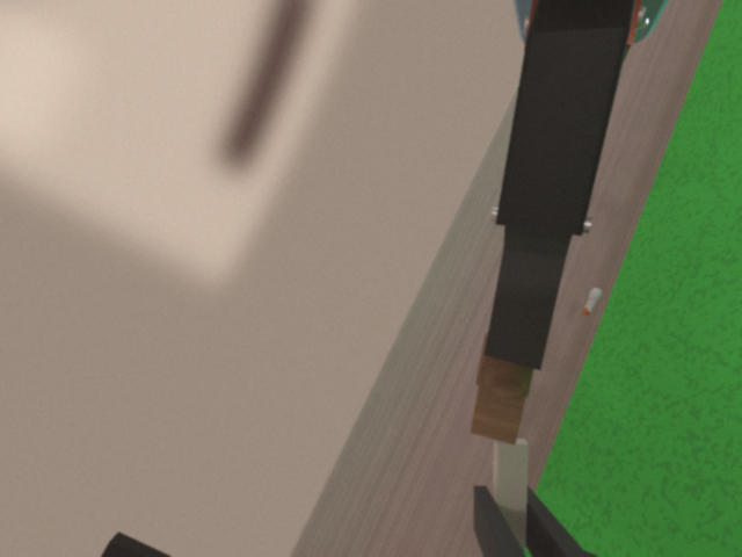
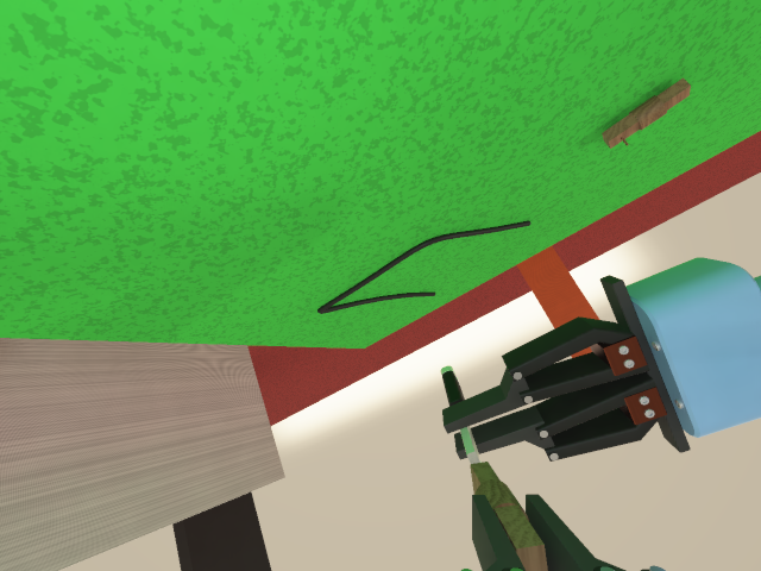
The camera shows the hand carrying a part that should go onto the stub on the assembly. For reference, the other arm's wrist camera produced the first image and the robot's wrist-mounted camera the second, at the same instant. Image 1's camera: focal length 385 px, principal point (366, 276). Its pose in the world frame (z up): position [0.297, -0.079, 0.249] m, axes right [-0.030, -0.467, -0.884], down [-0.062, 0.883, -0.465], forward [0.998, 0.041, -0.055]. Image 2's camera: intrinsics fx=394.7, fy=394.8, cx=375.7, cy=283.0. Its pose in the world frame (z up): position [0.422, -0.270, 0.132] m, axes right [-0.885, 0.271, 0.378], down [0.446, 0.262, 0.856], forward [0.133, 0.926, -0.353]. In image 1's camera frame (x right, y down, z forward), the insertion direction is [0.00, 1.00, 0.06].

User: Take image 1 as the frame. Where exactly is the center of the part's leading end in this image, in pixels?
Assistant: (492, 432)

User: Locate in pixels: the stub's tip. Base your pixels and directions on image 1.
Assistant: (510, 441)

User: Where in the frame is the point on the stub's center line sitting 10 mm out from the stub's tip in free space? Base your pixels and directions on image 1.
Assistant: (511, 416)

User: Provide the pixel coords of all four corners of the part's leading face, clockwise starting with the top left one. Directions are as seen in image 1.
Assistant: (471, 420), (514, 432), (515, 446), (470, 433)

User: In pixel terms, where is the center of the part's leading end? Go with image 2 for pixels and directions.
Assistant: (481, 478)

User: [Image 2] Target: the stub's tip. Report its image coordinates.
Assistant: (475, 462)

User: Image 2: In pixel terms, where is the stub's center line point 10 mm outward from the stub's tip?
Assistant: (479, 475)

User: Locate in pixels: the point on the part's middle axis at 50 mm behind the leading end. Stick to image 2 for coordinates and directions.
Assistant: (518, 543)

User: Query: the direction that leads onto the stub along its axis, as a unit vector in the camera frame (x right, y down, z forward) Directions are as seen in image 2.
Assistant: [0.06, -0.17, 0.98]

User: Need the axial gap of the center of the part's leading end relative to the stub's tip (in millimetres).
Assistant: 3 mm

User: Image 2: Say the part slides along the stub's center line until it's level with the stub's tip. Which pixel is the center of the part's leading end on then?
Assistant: (479, 474)

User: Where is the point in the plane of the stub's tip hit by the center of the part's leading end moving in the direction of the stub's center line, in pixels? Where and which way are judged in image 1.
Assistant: (492, 440)

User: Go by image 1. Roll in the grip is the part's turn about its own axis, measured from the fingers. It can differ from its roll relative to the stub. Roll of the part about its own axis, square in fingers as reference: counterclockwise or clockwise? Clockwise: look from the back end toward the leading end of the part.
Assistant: Counterclockwise

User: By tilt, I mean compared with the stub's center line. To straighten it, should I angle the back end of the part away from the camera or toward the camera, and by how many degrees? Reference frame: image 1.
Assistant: Away from the camera, 6 degrees

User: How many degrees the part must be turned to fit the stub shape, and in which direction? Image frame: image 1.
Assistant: 18° counterclockwise

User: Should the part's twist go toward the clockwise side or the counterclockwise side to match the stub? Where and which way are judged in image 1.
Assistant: counterclockwise

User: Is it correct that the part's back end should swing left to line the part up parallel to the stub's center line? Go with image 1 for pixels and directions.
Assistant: Yes

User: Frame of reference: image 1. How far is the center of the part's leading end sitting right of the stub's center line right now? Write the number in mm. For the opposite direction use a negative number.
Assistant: -7

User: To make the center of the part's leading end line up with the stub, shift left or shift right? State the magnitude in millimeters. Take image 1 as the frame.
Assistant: Right, 7 mm

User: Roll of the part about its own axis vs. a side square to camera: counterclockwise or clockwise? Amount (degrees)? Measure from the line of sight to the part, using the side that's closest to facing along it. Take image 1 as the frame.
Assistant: Counterclockwise, 6°

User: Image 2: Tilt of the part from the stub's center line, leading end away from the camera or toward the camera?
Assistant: Away

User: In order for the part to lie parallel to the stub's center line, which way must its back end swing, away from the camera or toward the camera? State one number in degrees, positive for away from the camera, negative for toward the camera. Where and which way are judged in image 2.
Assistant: 8
